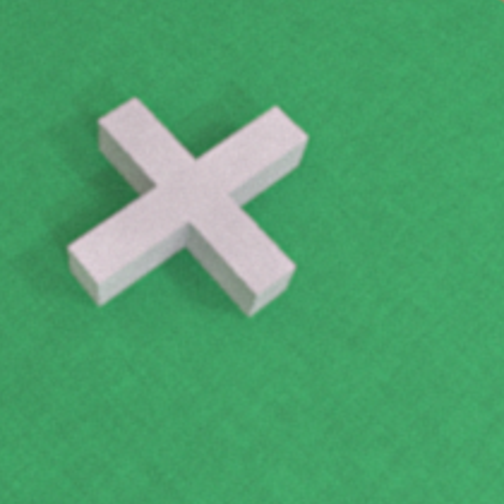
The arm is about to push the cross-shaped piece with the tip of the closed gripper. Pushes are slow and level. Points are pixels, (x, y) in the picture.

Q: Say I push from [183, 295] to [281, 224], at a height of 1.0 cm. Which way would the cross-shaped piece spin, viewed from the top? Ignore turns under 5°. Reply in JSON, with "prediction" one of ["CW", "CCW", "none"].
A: {"prediction": "CCW"}
